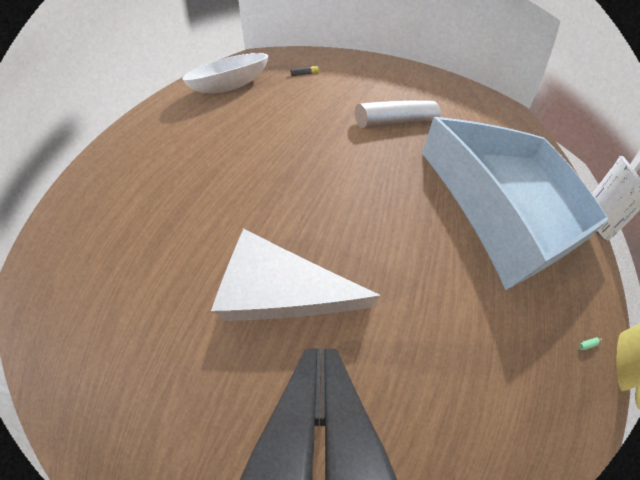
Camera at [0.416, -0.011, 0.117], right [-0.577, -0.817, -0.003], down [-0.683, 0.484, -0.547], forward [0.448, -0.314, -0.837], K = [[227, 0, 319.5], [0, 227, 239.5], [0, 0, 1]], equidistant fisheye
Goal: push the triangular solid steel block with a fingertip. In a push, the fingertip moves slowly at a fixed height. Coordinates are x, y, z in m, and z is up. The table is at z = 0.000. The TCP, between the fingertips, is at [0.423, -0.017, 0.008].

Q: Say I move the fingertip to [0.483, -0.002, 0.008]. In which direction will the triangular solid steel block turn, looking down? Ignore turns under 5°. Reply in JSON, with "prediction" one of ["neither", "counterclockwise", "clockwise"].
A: {"prediction": "clockwise"}

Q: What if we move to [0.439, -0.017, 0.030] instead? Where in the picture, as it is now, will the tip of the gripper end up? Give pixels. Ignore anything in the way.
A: [297, 313]

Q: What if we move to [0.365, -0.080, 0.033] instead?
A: [509, 343]
